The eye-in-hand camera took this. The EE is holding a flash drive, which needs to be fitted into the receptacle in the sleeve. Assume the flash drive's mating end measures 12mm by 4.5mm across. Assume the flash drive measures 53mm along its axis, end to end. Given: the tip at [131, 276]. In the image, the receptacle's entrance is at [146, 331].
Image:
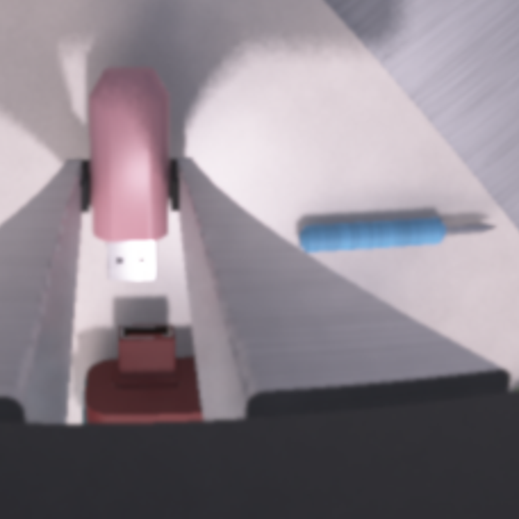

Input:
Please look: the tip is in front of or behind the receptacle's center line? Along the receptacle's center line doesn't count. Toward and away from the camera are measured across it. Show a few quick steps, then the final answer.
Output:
Tip at [131, 276], receptacle at [146, 331]
Gap along the axis ≈ 18.5 mm
Pushed straight in, it lands at [132, 336]
Its miss has a component of 4.8 px toward the viewer
Scale that way ≈ 2.08 px/mm
Offset = 4.8 / 2.08 = 2.3 mm
Final answer: In front
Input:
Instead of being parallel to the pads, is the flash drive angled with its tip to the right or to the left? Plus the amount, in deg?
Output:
0°
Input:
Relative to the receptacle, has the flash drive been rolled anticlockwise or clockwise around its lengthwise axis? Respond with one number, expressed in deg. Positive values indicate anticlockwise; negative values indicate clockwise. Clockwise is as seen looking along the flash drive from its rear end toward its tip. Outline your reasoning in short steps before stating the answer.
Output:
Across its tip, its midline runs from [107, 276] to [155, 275]
Matched to the receptacle, that would run from [107, 276] to [155, 275]
So it's rolled about 0°
Final answer: 0
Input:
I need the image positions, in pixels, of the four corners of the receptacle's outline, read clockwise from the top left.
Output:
[122, 326], [169, 325], [170, 336], [122, 337]
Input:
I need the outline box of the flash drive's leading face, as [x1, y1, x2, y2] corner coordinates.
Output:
[107, 271, 155, 280]
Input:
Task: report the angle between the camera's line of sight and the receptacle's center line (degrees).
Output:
56°
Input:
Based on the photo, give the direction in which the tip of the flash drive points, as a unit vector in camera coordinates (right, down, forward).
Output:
[-0.02, 0.94, 0.34]
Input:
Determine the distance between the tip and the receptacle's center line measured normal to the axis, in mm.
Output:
4.2 mm
